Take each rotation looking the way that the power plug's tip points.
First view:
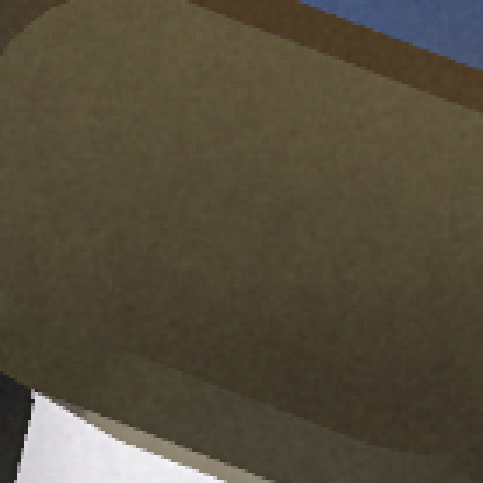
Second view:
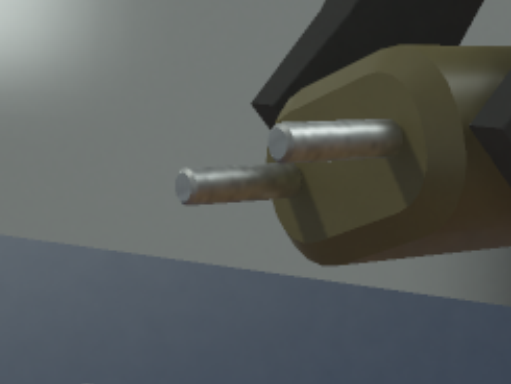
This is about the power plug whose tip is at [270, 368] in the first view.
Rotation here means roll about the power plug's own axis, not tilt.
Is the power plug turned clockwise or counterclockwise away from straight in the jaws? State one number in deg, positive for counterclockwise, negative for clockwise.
-20
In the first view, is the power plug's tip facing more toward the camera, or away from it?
Away
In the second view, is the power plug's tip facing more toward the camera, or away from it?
Toward
